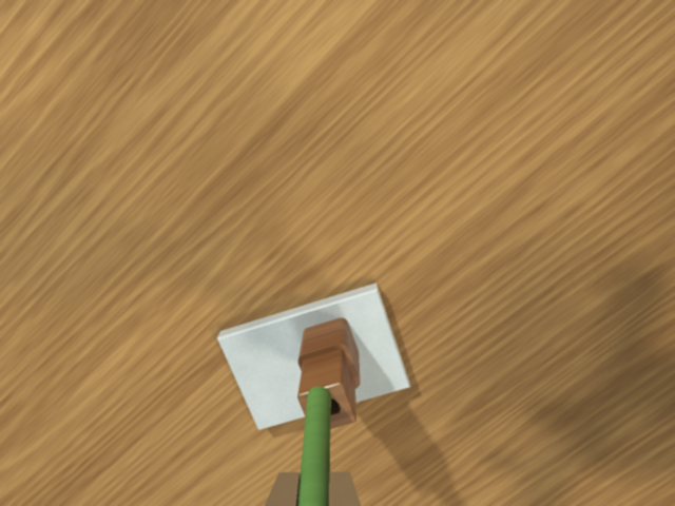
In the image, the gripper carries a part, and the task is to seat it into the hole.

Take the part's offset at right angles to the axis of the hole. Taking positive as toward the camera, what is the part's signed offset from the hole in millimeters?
+5.3 mm

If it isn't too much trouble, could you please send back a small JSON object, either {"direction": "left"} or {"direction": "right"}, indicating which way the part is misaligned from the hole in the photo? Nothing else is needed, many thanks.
{"direction": "left"}

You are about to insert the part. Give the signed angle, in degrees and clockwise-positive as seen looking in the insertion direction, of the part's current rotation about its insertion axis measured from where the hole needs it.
+18°

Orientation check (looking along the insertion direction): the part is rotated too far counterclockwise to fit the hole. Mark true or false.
False
